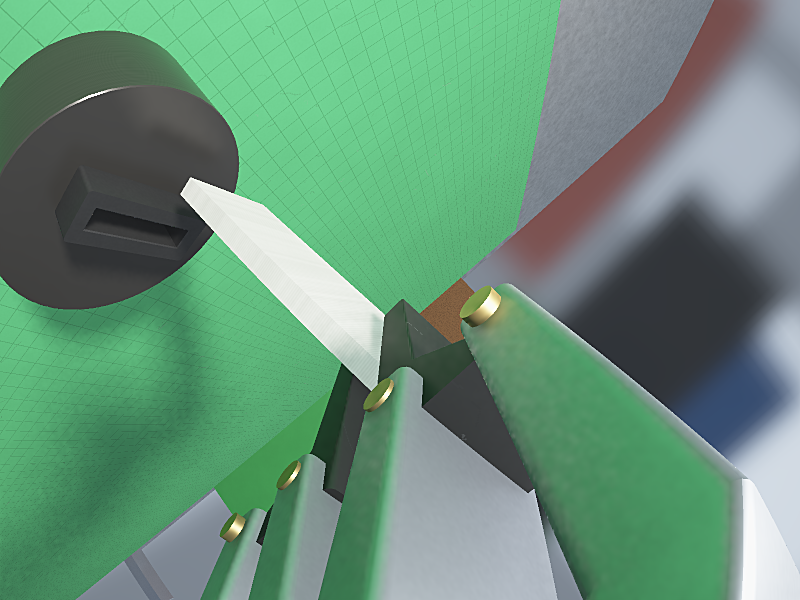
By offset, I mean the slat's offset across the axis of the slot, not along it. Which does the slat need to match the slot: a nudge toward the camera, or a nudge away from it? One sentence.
It needs a nudge toward the camera.

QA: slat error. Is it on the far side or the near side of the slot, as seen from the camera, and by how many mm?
Far side, 5 mm

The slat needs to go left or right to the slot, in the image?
Left

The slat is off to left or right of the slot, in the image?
Right

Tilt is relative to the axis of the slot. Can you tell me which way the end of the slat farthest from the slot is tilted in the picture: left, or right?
Right

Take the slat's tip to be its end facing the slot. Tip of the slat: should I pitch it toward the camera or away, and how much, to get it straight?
Toward, 4°

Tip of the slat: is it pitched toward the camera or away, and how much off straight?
Away, 4°

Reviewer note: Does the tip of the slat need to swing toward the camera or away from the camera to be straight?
The tip needs to swing 4° toward the camera.
